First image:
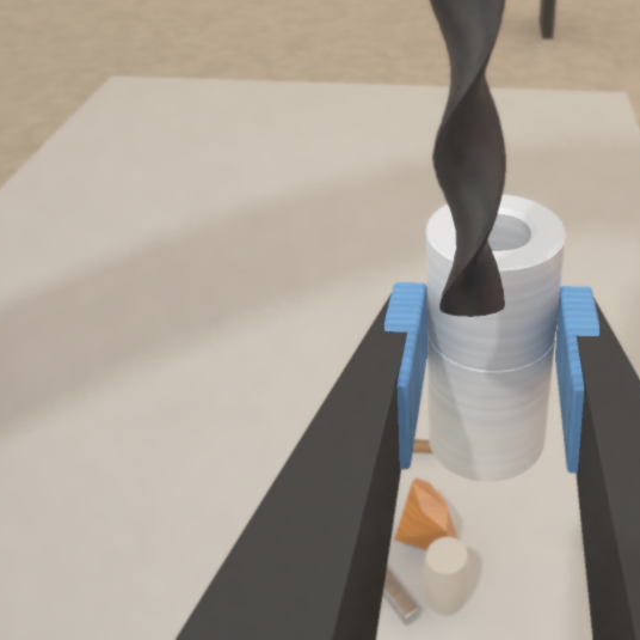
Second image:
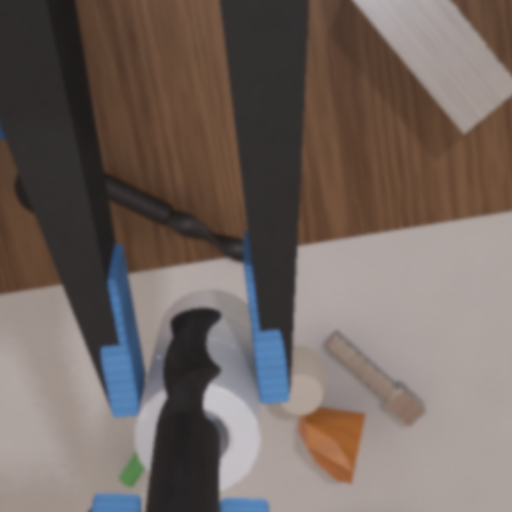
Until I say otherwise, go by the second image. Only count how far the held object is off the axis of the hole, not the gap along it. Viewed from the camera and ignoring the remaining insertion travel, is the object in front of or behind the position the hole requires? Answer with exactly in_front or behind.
in_front
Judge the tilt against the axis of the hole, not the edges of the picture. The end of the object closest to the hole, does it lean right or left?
It leans left.
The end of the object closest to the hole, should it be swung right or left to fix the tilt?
It should be swung right.
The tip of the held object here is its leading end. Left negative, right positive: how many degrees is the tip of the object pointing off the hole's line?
-2°
